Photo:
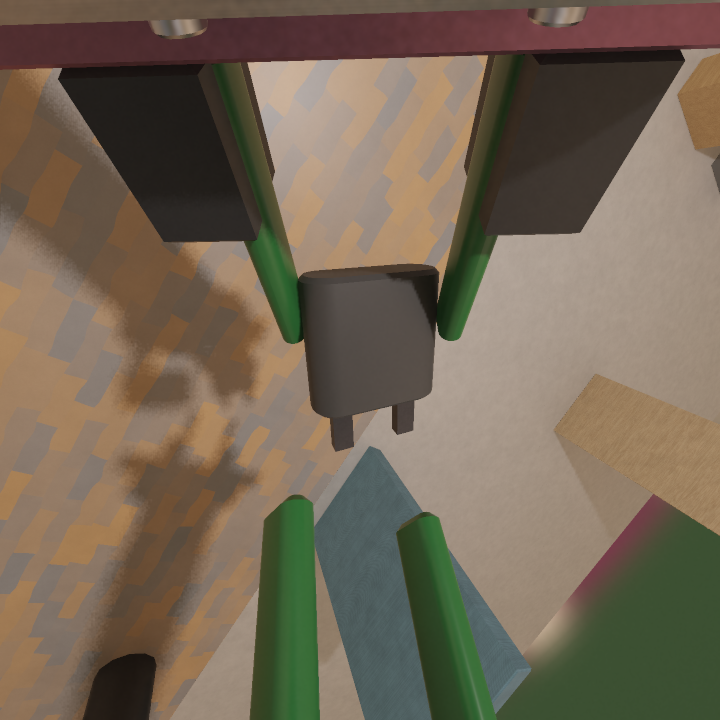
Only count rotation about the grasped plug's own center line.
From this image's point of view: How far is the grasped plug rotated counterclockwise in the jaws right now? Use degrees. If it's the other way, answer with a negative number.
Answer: 23
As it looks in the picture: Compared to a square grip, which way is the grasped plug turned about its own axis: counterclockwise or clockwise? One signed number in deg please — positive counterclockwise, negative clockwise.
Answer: 23
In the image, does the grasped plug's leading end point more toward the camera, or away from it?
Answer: Away
